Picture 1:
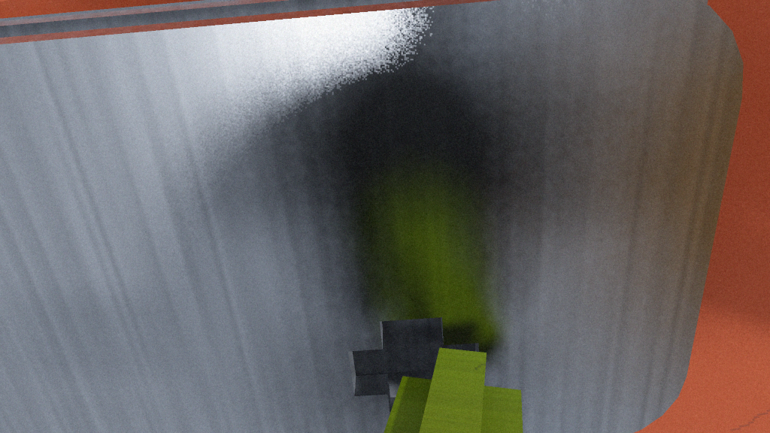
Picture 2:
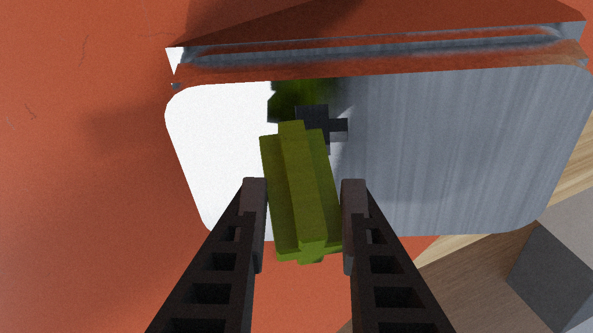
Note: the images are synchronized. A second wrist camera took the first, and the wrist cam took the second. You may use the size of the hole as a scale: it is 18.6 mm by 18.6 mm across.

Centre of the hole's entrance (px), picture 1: (414, 370)
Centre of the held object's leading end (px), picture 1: (460, 400)
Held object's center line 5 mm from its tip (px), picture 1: (457, 420)
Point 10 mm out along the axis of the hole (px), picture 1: (417, 423)
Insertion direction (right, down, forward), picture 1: [0.00, -0.48, 0.88]
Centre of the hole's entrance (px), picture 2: (313, 131)
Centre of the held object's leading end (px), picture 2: (289, 137)
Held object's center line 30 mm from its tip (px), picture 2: (310, 244)
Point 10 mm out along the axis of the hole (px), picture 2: (313, 158)
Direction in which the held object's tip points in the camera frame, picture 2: [-0.17, -0.86, 0.48]
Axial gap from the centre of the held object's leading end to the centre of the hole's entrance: 4 mm
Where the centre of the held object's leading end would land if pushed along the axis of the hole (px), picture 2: (290, 126)
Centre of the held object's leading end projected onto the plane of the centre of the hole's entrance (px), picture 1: (457, 379)
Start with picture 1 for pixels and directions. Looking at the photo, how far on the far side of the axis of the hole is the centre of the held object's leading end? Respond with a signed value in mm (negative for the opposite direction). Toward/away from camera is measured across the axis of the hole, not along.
+2
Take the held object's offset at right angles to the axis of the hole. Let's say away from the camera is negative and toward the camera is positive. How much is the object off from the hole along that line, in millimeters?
-2 mm
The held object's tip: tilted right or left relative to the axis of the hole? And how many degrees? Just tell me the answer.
Right, 9°
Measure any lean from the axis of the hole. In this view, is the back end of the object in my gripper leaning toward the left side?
Yes
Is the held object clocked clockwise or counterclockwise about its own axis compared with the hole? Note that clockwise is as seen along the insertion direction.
Clockwise
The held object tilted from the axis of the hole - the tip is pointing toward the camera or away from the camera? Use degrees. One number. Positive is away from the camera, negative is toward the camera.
+15
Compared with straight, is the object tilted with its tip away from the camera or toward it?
It's tilted with its tip away from the camera.
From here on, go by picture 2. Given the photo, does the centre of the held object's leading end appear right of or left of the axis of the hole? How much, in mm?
Left, 6 mm
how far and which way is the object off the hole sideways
6 mm left
